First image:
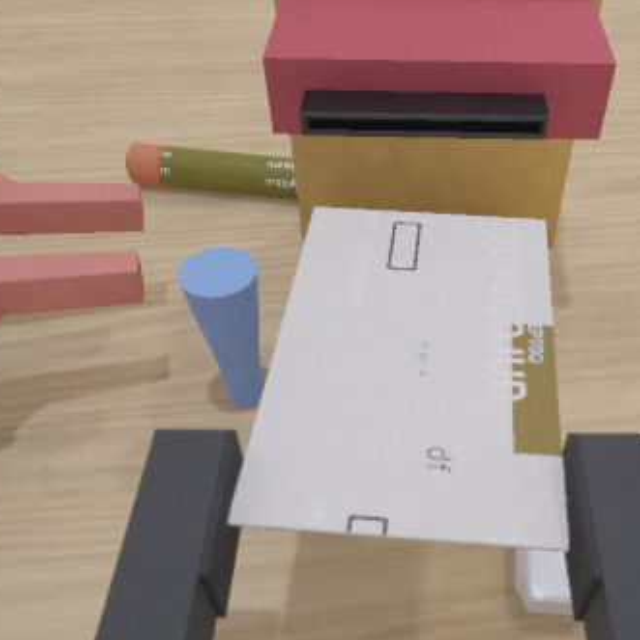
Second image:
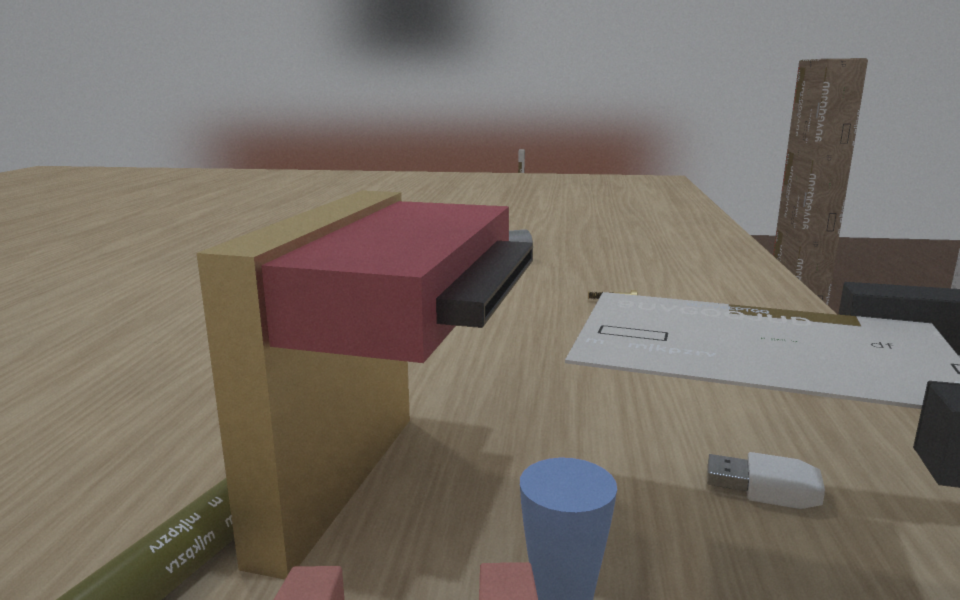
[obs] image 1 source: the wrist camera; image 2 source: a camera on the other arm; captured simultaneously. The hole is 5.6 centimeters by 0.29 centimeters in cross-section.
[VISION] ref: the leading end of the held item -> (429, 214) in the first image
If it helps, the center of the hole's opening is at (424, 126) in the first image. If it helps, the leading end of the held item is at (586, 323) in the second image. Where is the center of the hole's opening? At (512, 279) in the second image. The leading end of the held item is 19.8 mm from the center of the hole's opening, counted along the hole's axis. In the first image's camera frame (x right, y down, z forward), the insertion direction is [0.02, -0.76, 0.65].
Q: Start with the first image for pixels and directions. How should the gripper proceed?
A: Swing the held item's back end 4° right, pivoting on its tip. Move the held item 1.1 mm left and 11.0 mm to the near side. Then push it straight in.
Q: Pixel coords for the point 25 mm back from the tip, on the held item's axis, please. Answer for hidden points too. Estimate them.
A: (421, 284)
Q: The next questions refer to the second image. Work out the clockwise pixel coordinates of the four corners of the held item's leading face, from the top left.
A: (601, 293), (601, 296), (565, 361), (565, 357)
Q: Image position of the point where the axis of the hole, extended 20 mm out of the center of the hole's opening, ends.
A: (588, 284)
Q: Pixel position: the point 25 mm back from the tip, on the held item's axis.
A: (684, 333)
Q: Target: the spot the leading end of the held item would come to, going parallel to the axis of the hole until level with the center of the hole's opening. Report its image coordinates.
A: (512, 316)
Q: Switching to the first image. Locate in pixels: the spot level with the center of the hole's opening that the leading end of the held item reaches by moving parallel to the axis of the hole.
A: (428, 167)
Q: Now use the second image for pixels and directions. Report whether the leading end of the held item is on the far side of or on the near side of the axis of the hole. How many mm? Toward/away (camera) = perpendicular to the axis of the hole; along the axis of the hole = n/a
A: Far side, 4.9 mm
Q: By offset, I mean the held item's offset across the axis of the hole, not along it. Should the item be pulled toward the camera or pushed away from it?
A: pulled
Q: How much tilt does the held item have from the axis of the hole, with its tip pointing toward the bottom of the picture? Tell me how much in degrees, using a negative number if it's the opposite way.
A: -1
